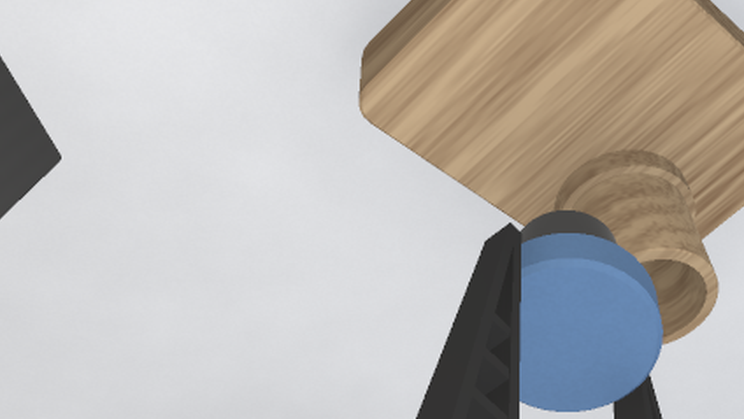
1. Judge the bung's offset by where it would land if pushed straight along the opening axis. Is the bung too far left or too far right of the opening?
left
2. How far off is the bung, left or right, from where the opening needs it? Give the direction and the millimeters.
14.5 mm left
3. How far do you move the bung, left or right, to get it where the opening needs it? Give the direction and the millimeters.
14.5 mm right
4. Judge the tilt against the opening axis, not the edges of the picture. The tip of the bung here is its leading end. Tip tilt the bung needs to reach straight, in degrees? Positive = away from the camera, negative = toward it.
-10.6°
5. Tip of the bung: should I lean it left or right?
Left.
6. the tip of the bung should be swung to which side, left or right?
left
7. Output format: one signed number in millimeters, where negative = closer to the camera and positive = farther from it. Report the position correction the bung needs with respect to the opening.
22.2
